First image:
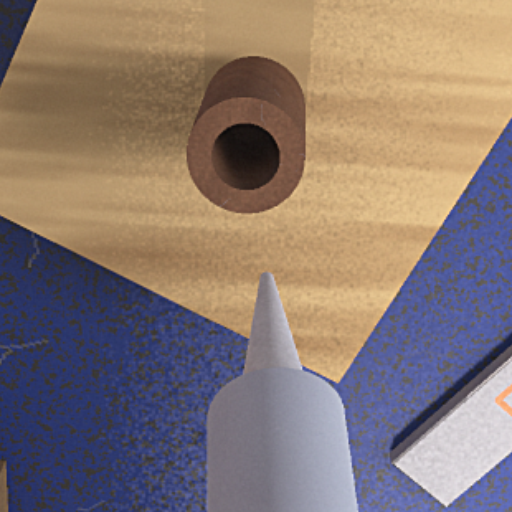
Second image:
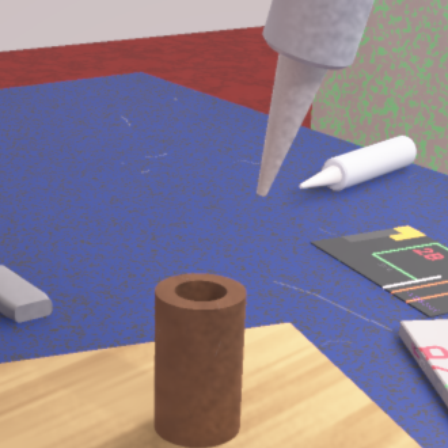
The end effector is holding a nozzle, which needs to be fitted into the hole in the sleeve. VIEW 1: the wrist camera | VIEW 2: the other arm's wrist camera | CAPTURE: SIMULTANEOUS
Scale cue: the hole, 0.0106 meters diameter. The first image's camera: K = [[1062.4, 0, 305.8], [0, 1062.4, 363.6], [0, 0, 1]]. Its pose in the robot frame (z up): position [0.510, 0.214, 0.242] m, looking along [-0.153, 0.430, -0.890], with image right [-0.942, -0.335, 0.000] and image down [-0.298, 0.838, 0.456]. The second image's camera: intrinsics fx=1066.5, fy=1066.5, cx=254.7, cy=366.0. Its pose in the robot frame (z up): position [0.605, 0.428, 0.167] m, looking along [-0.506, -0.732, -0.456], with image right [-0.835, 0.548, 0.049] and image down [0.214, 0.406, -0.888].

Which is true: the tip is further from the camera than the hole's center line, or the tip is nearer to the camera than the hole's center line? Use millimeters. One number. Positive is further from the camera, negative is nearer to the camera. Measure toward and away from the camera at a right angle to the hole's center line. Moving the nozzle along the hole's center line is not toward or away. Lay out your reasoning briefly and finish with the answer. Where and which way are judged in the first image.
The first image: tip at (266, 277), hole at (245, 157)
The second image: tip at (261, 193), hole at (200, 290)
Let g be the gap along the axis, d the offset away from the first image's camera, and s the offset to the right in the first image
s ≈ 5.2 mm
In the first image it looks 15.7 mm out along the axis: 0.28 g + 0.96 d - 0.05 s = 15.7
In the second image it looks 18.5 mm out along the axis: 0.92 g - 0.29 d + 0.27 s = 18.5
Solving: g = 21.8 mm, d = 10.3 mm
So: +10.3
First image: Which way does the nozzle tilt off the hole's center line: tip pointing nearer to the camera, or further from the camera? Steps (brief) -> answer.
If it were straight, the nozzle would be seen about 23° from end-on
It's seen about 36° from end-on
Its tail end leans 36 - 23 = 13° further from the camera, so its tip points nearer to the camera
So: nearer
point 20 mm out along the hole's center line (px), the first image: (238, 198)
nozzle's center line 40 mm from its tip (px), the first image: (281, 490)
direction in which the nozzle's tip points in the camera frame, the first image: [-0.07, -0.66, 0.75]
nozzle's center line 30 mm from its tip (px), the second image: (310, 38)
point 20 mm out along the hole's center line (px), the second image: (203, 194)
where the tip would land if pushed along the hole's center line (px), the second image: (255, 300)
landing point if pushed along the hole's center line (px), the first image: (271, 224)
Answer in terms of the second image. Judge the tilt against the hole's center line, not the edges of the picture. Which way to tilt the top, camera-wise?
Away from the camera.
